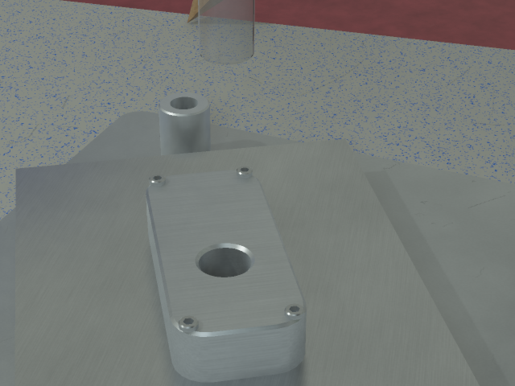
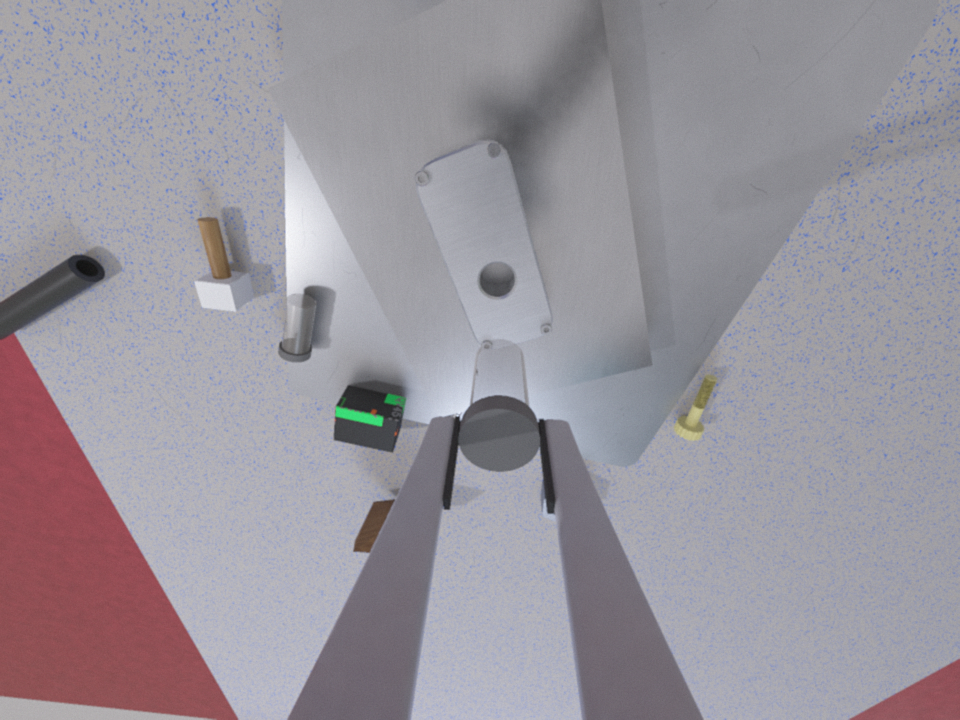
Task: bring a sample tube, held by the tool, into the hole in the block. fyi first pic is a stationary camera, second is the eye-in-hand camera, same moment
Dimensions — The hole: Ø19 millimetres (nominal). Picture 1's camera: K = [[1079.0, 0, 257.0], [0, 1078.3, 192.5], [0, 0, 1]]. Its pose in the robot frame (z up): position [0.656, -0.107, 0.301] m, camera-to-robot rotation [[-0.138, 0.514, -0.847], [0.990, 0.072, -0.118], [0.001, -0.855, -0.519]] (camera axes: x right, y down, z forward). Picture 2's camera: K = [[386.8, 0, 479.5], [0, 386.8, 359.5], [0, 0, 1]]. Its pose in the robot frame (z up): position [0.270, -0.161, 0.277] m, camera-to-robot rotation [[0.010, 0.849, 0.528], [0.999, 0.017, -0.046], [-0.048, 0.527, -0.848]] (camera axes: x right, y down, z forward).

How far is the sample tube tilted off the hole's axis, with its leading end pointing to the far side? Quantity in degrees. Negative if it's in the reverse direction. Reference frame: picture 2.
3

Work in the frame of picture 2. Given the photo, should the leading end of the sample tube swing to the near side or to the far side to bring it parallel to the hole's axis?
near side

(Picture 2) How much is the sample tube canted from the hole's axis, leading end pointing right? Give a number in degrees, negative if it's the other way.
0

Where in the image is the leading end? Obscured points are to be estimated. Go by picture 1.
[226, 55]

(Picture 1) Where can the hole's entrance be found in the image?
[224, 259]

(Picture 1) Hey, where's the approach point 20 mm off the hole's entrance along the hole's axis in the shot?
[224, 212]

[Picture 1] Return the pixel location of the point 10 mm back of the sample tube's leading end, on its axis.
[226, 25]

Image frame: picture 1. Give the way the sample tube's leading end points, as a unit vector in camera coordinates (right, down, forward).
[-0.01, 0.88, 0.48]

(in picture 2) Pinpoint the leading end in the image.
[499, 359]

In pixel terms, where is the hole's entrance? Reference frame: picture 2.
[497, 281]

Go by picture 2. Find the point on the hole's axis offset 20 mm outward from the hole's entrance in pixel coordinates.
[496, 295]

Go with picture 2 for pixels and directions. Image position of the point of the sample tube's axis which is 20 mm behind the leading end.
[499, 391]

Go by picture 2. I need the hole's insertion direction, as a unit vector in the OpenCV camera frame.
[0.05, -0.53, 0.85]

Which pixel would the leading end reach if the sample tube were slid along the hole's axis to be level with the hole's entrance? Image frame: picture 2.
[500, 280]

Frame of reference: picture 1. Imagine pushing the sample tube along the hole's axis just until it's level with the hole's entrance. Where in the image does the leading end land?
[229, 260]

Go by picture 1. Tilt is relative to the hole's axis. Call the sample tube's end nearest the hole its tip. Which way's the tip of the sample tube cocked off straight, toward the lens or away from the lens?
Toward

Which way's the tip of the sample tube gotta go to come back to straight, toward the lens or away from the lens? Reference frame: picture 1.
Away
